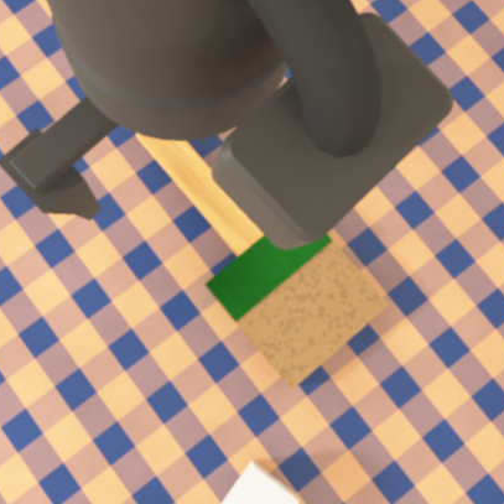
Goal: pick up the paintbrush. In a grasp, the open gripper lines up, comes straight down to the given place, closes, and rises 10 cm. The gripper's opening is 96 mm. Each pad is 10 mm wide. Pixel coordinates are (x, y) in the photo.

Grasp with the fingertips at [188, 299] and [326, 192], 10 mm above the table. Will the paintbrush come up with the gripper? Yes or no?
Yes
